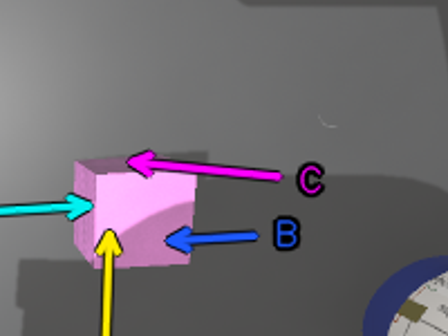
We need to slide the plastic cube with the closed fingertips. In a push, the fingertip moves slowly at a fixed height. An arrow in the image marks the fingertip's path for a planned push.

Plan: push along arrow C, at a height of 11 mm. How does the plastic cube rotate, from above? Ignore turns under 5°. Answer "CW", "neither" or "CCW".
CCW
